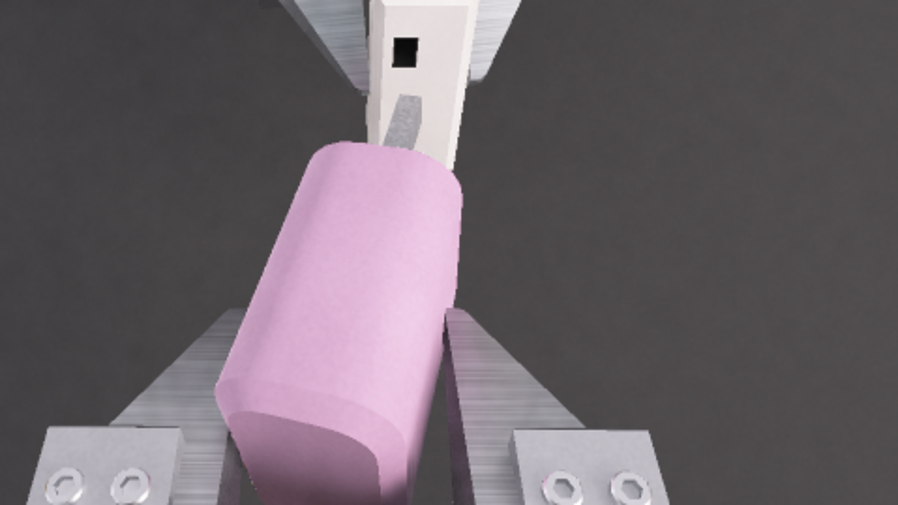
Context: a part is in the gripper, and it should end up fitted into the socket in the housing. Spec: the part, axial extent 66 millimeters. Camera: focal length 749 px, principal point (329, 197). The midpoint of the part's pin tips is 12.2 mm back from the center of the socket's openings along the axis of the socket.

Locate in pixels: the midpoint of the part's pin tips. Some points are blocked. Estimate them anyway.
(411, 149)
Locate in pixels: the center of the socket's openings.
(401, 97)
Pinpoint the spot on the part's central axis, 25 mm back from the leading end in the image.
(381, 251)
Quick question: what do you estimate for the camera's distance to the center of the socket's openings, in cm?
15.2 cm
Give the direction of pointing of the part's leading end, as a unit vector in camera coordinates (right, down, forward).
[0.28, -0.73, 0.62]
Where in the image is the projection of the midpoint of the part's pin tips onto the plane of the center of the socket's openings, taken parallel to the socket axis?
(408, 107)
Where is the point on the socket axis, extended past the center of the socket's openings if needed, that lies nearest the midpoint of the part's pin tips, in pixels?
(405, 139)
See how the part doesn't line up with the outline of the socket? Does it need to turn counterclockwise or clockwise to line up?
clockwise
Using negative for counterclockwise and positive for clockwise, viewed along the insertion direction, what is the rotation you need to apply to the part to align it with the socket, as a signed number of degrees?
+4°
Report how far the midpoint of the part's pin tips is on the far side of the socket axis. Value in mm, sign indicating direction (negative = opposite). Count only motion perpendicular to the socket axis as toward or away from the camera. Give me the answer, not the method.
2.9
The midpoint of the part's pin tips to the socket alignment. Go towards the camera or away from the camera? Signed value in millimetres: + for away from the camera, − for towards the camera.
-2.9
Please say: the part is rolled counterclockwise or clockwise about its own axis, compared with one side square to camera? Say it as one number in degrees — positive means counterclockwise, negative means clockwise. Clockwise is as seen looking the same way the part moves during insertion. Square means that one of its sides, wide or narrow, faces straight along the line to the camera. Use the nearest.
12
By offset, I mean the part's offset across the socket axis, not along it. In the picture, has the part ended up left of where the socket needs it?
No
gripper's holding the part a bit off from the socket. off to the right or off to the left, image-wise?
to the right
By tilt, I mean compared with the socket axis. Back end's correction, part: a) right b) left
a
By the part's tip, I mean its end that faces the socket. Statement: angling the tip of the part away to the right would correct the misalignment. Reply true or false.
false
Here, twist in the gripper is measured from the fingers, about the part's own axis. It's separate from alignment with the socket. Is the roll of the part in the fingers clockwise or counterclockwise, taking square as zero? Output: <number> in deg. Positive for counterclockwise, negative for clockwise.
4
